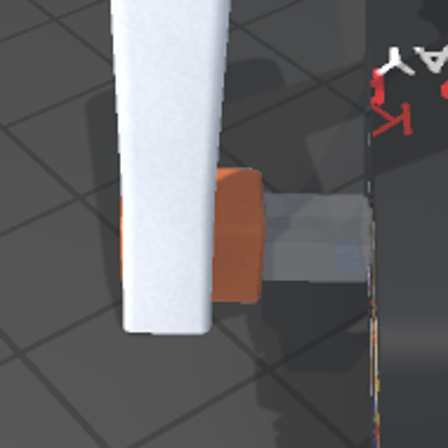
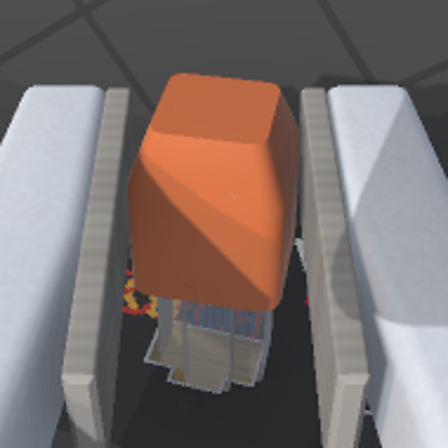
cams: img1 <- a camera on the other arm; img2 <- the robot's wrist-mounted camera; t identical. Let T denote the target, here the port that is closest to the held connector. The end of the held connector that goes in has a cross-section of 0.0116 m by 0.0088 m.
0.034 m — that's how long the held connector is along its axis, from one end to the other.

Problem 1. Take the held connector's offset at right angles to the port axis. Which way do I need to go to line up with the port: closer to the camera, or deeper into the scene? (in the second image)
Deeper into the scene.
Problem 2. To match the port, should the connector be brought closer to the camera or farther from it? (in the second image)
Farther
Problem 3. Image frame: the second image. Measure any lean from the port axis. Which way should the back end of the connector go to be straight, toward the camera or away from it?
Away from the camera, by 6°.
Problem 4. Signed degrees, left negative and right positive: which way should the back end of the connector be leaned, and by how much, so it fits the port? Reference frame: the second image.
+5°
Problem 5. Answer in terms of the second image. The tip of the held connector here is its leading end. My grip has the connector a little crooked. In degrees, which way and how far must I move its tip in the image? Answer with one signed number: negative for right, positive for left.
5°
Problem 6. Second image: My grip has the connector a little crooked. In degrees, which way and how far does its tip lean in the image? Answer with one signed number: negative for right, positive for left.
-5°
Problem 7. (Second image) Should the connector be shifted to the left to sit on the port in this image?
Yes
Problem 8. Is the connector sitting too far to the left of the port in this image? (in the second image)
No
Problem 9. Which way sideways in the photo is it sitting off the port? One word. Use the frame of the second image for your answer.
right
